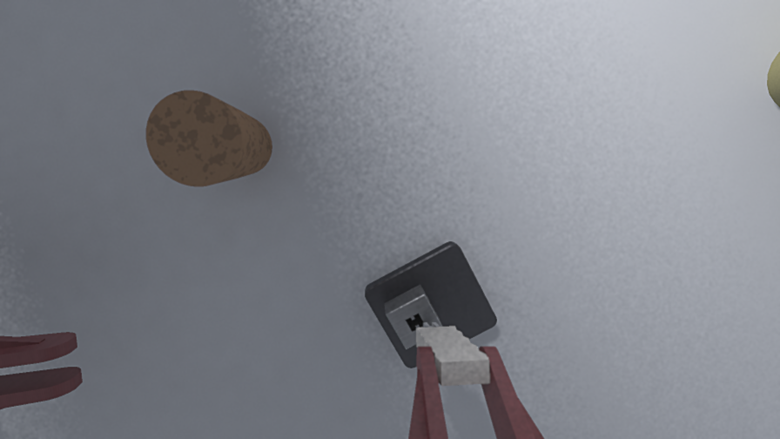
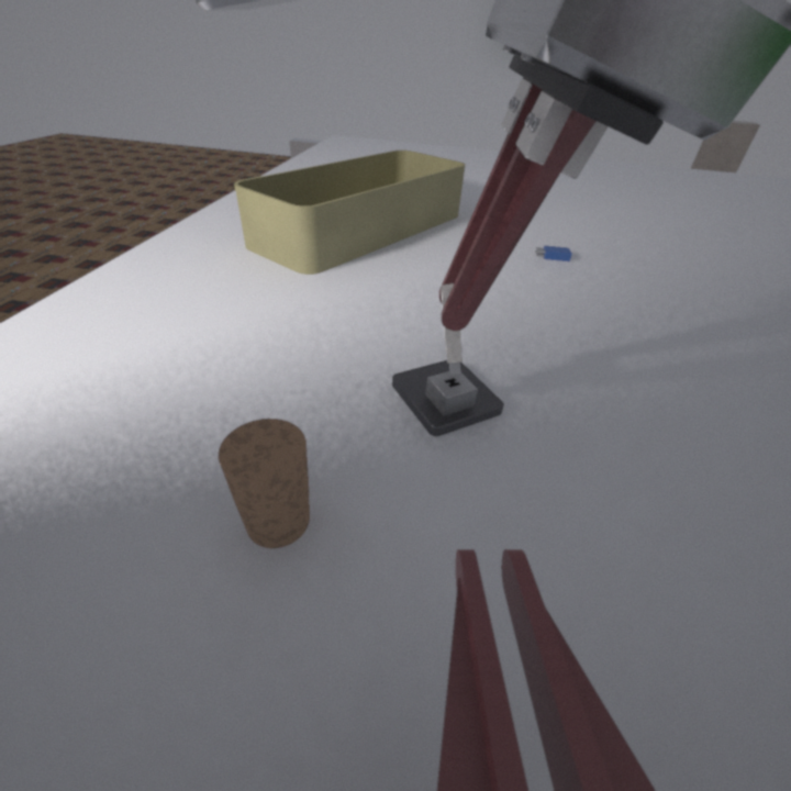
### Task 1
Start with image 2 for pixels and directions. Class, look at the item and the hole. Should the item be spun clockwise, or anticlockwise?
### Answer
anticlockwise
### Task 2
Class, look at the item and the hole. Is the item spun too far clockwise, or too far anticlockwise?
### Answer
clockwise
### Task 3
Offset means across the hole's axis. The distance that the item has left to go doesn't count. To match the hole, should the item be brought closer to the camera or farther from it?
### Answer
Closer
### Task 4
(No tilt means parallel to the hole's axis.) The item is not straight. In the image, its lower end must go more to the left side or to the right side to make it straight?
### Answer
left
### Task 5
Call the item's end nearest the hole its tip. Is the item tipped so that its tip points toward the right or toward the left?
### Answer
Its tip points toward the right.
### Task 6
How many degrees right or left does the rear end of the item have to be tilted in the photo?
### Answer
12° right.
